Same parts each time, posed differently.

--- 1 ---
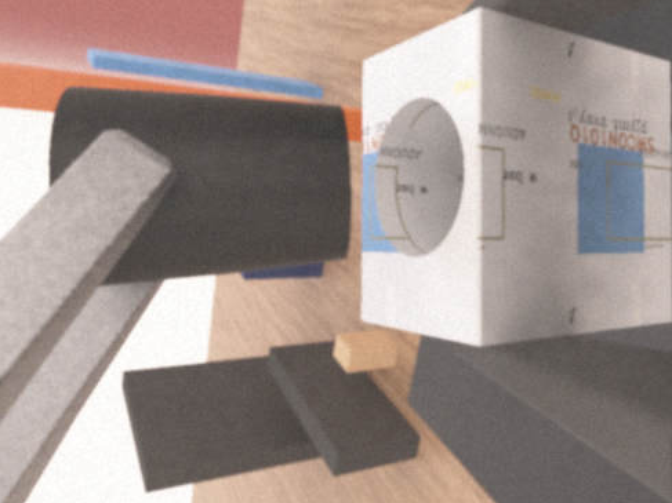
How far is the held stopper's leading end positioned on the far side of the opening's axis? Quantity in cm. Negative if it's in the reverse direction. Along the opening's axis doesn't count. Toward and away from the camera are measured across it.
-0.1

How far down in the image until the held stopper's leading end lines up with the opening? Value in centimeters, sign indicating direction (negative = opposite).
-0.2
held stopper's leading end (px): [341, 183]
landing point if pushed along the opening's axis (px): [416, 187]
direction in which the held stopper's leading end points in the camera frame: [0.96, -0.03, 0.26]

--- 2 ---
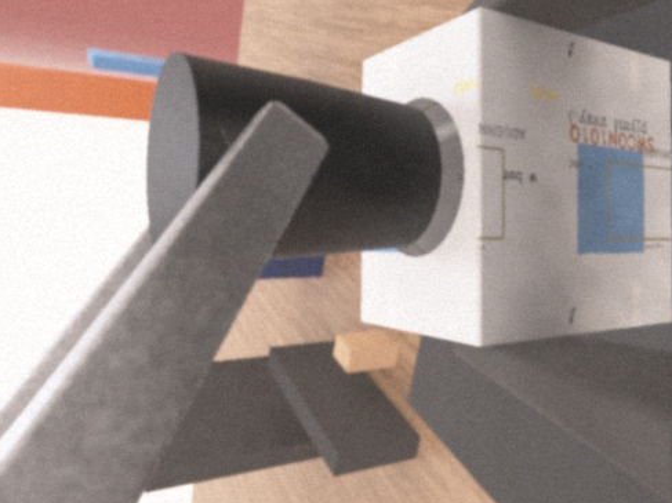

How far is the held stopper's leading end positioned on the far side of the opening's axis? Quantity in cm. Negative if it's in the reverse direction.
0.0

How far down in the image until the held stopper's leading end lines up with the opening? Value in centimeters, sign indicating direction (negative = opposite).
0.0
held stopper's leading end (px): [399, 176]
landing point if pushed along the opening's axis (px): [414, 177]
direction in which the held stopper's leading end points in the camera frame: [0.80, 0.02, 0.59]
